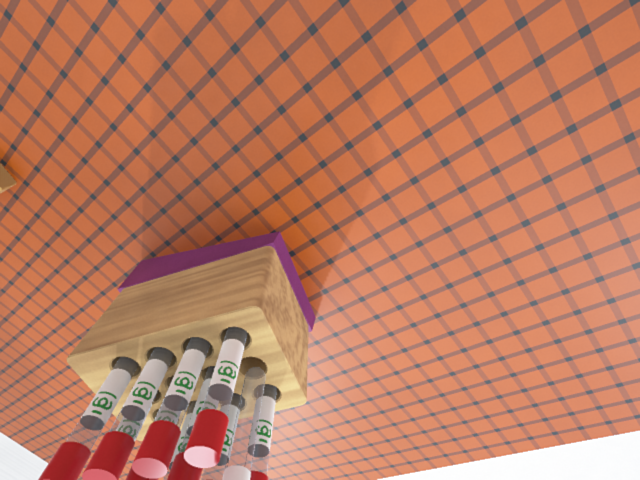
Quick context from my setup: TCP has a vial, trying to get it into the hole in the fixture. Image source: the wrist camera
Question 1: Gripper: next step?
Move the vial 0.0022 m left. Then guide it straight in.

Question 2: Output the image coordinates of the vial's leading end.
x=256, y=369

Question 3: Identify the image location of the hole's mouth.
x=251, y=368

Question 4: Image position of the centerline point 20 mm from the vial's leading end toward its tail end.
x=248, y=411

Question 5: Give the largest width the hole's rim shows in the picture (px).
29 px

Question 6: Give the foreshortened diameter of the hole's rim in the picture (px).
20 px

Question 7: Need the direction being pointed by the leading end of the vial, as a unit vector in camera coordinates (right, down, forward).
[0.00, -0.47, 0.88]

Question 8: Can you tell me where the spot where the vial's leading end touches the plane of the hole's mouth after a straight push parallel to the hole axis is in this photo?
x=256, y=369
